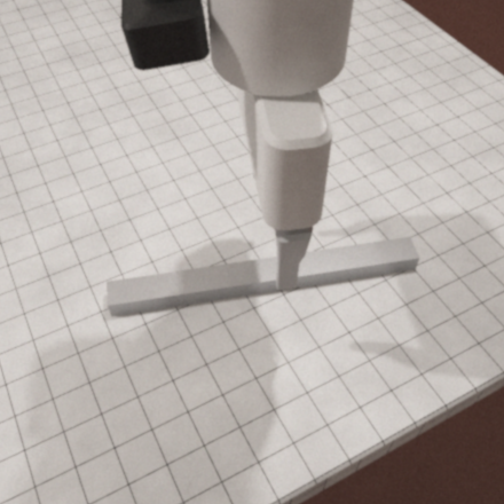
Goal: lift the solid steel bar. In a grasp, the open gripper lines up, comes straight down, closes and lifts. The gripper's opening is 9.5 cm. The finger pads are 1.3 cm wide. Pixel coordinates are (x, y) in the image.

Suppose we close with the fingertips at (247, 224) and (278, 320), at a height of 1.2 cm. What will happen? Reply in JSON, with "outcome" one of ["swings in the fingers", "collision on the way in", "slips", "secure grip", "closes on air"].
{"outcome": "secure grip"}
